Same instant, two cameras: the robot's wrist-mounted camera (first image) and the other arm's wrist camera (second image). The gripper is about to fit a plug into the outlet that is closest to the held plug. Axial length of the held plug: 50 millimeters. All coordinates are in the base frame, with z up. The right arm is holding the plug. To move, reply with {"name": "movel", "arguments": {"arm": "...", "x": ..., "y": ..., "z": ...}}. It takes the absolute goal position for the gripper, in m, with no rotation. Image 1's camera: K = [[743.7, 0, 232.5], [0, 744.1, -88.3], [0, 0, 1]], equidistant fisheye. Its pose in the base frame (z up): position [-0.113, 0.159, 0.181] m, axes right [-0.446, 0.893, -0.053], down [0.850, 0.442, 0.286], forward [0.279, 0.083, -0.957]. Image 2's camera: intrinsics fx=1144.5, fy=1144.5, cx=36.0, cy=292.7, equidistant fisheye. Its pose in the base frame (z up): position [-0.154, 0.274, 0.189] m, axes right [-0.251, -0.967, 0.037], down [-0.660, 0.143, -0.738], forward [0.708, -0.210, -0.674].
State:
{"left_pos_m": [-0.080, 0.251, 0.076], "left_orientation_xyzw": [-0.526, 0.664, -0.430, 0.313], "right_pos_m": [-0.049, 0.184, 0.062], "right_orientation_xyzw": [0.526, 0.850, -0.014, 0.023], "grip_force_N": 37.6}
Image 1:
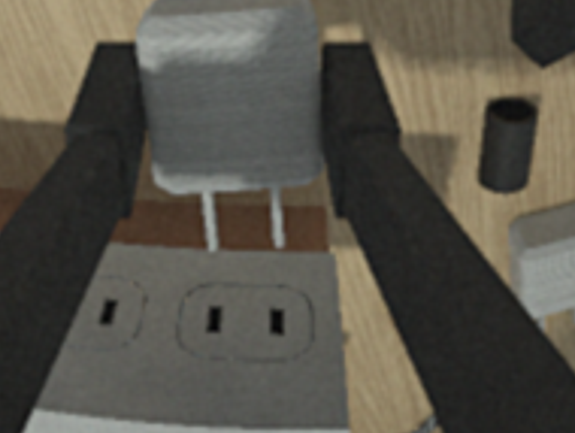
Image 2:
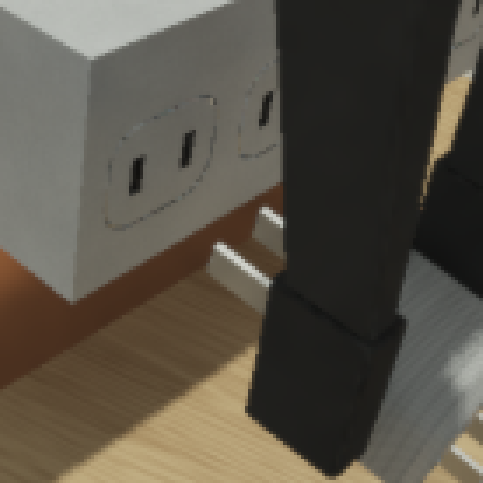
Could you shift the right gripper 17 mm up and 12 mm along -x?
{"name": "movel", "arguments": {"arm": "right", "x": -0.061, "y": 0.184, "z": 0.079}}
